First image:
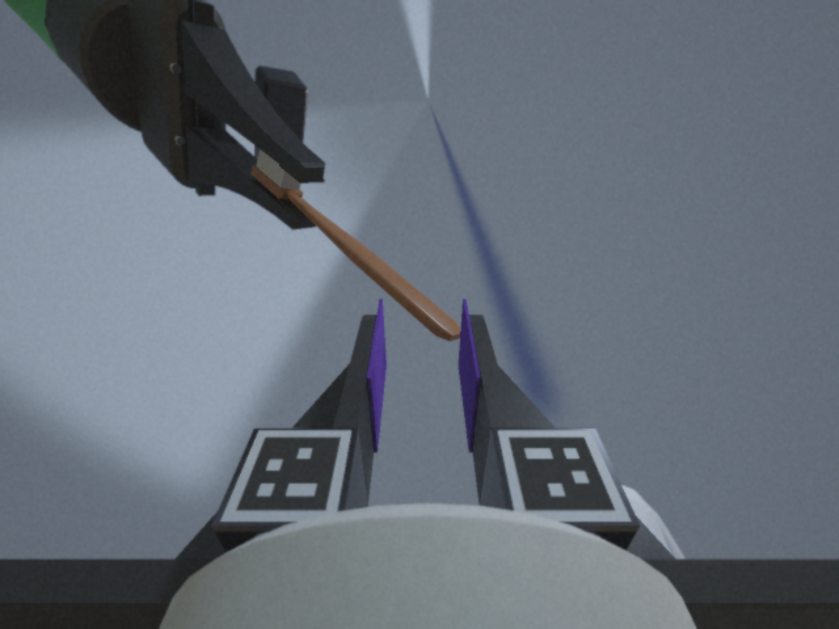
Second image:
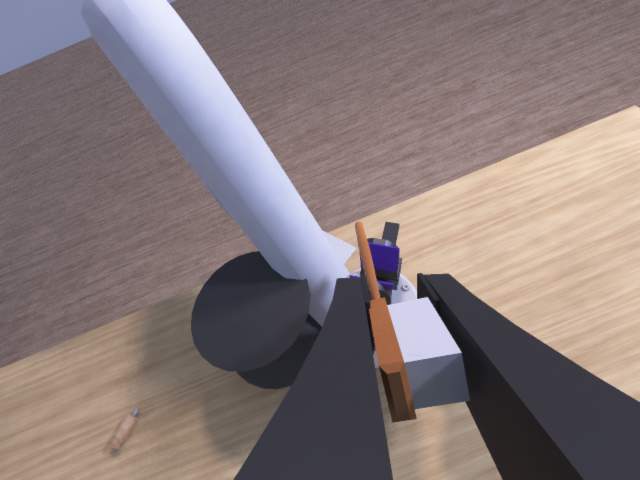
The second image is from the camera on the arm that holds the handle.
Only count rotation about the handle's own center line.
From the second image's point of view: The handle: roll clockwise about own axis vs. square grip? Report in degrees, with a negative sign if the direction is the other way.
-10
